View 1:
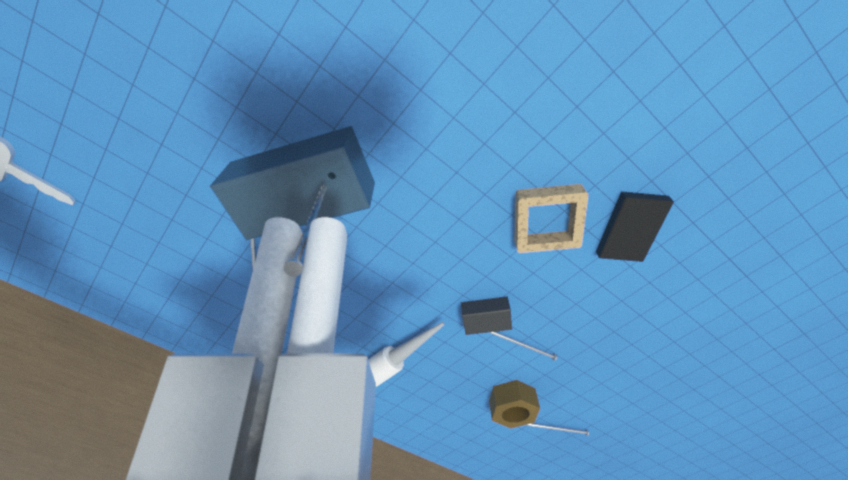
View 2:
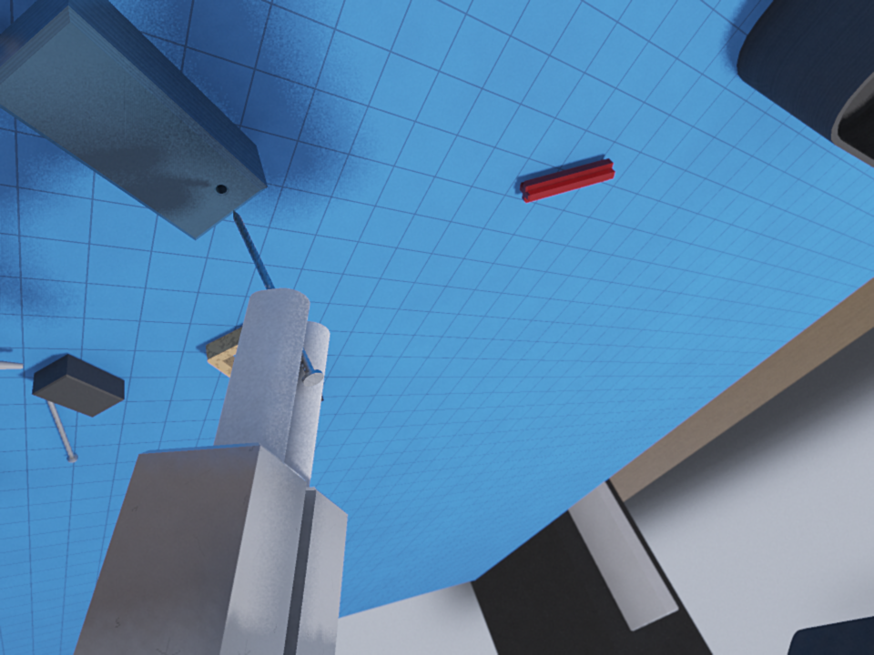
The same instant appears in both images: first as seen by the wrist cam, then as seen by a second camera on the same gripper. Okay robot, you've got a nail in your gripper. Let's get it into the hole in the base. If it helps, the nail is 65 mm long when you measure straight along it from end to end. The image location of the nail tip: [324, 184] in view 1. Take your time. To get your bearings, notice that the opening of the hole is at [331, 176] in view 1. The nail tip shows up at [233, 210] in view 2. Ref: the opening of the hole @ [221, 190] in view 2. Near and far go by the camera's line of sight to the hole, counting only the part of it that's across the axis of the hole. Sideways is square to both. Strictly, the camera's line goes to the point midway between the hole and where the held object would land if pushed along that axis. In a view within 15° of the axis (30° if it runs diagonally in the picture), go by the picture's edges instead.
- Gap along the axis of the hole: 11.9 mm
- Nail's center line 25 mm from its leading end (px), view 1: [315, 209]
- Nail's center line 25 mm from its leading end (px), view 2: [259, 266]

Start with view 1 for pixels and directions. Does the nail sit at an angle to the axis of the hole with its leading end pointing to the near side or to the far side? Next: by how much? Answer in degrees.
9° to the far side
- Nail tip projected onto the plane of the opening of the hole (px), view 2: [228, 186]
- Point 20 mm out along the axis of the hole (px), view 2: [229, 231]

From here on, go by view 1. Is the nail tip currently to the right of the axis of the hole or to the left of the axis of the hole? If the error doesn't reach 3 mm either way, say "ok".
ok

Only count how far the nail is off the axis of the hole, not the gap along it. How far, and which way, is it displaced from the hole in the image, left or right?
1.3 mm left
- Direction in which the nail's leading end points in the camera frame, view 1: [-0.07, -0.47, 0.88]
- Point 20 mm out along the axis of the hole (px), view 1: [322, 200]
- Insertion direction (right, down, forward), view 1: [0.00, -0.59, 0.81]

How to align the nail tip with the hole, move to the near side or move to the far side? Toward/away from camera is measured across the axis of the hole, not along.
Far side
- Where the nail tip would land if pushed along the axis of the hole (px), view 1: [330, 171]

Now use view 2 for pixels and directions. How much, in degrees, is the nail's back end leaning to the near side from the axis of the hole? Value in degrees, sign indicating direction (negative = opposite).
-1
